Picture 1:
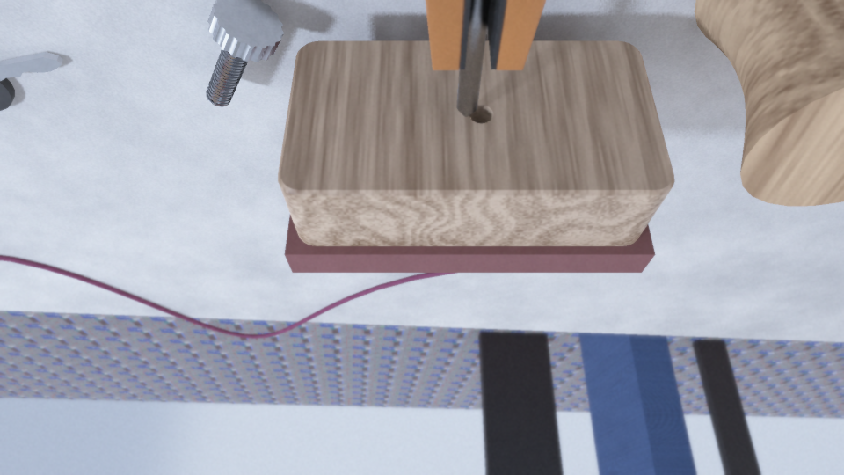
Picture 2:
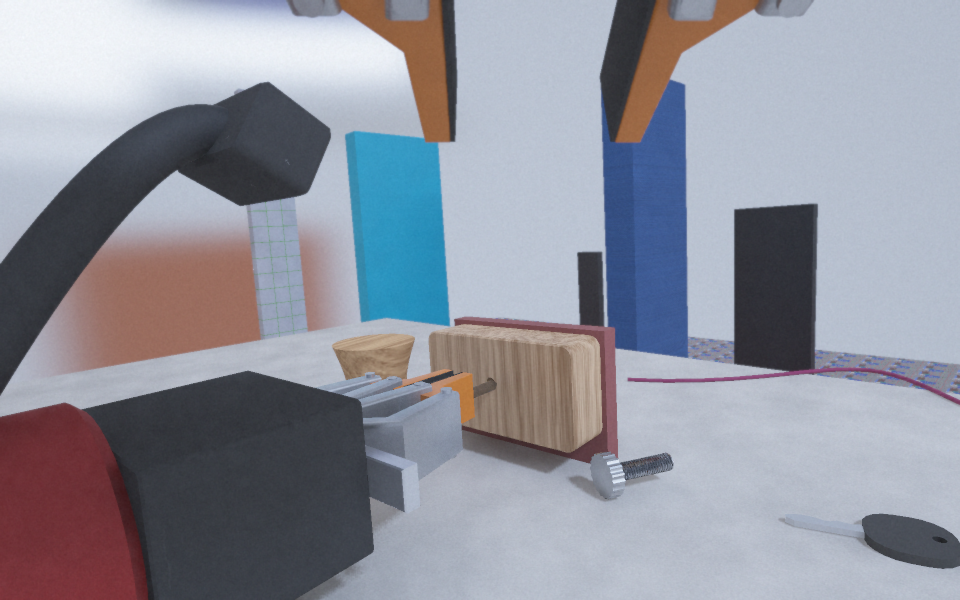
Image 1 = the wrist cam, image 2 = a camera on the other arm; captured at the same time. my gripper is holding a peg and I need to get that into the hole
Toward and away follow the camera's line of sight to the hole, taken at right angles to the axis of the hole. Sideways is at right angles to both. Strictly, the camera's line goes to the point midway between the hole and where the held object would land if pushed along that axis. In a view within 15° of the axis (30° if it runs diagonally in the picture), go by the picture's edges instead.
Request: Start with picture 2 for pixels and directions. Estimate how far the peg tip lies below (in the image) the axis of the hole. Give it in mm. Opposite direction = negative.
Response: 1.2
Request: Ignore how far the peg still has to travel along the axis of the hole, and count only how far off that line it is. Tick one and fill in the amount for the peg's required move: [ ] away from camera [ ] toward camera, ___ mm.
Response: Away from camera, 3.6 mm
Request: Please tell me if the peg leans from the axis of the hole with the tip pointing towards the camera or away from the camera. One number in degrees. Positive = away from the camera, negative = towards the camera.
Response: 0
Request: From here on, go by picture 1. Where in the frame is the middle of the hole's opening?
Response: [481, 113]
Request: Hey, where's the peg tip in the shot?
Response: [466, 114]
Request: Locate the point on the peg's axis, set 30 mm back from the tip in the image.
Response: [476, 12]
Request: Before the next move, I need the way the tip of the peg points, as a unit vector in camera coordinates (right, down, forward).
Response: [0.00, 0.50, 0.87]
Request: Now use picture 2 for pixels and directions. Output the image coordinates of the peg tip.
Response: [496, 383]
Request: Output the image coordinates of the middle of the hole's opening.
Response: [490, 383]
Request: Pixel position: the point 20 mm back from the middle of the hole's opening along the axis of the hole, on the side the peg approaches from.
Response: [463, 393]
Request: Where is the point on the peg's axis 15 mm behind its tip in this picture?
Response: [476, 391]
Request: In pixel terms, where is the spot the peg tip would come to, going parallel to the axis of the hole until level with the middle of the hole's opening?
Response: [496, 383]
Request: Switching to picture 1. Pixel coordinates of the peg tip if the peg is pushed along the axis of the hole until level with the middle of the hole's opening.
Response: [466, 115]
